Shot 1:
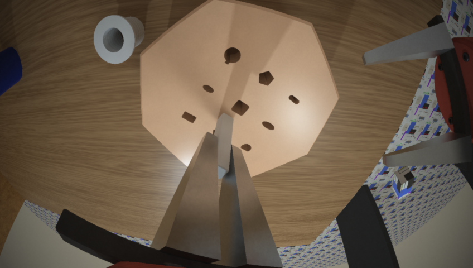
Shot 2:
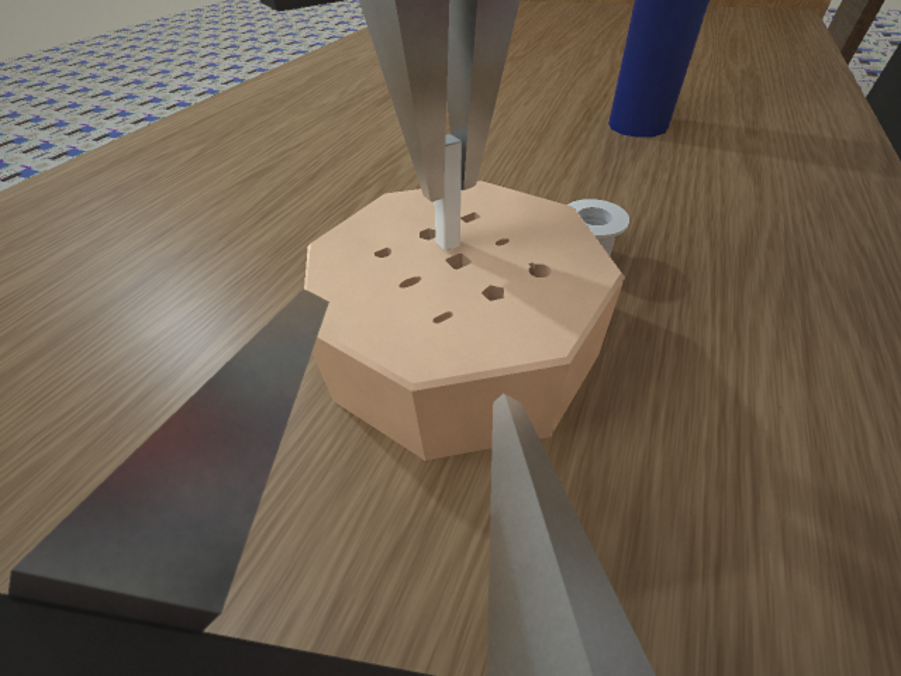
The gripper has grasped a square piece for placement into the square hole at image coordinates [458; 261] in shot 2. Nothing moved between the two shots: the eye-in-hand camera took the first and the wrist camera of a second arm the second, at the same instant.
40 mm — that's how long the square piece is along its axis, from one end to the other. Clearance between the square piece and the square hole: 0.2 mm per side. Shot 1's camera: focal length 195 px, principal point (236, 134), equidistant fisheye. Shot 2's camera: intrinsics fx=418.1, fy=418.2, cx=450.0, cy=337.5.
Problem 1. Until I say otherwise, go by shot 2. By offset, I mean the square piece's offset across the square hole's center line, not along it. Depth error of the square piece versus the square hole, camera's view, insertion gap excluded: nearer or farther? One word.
farther
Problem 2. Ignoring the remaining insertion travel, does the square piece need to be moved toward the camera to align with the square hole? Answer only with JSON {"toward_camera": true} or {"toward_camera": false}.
{"toward_camera": true}
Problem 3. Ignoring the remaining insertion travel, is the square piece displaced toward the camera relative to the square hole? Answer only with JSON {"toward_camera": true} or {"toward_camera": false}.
{"toward_camera": false}
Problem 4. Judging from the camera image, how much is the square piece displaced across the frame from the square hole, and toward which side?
3.7 mm toward the left
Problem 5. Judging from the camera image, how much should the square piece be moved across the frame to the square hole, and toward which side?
3.7 mm toward the right
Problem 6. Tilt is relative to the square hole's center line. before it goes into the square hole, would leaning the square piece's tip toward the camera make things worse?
yes
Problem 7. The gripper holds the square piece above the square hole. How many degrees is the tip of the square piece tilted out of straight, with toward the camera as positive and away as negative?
+2°
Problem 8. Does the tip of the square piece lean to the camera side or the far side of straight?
It leans to the camera side, by 2°.
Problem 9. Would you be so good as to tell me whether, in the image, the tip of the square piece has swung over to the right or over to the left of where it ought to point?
It has swung 2° over to the left.
